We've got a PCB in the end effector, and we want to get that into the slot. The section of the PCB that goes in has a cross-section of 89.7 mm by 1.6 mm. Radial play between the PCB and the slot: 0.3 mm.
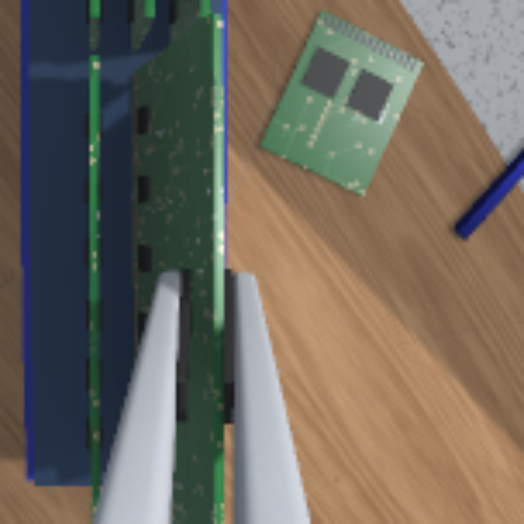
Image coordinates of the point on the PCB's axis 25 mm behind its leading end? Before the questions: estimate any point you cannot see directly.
[161, 287]
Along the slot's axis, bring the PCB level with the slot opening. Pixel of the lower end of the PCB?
[133, 269]
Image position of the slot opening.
[133, 270]
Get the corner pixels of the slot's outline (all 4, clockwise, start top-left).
[129, 82], [139, 82], [138, 447], [129, 447]
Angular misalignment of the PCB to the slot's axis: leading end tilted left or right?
left
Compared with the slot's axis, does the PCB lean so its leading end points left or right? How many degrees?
8° left
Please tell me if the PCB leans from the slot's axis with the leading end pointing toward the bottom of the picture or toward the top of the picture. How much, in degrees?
5° down
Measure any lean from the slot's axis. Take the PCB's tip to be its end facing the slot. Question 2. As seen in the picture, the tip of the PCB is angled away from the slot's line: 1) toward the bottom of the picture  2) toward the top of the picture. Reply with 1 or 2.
1
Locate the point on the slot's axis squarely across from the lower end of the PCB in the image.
[136, 279]
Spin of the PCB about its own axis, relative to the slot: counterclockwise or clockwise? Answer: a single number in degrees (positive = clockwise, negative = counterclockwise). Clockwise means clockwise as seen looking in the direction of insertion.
0
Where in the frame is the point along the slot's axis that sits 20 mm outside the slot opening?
[137, 283]
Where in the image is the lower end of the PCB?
[136, 279]
